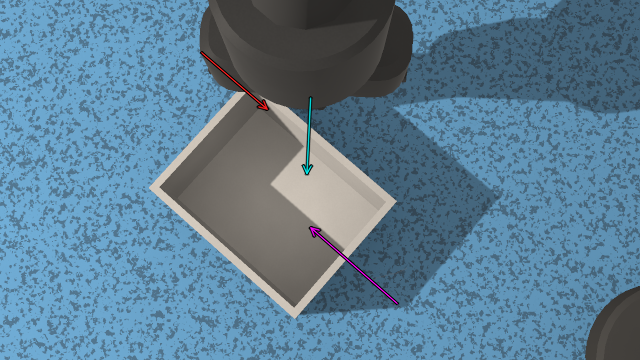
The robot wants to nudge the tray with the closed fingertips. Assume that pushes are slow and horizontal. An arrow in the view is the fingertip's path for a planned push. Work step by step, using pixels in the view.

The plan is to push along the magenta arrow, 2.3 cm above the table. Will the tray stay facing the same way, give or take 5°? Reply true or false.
Center of mass: (276, 201)
Path: (397, 303) to (310, 227)
Looking along the push, its line passes 0.2 cm right of the center of mass.
That leaves almost no lever to turn it.
Answer: true
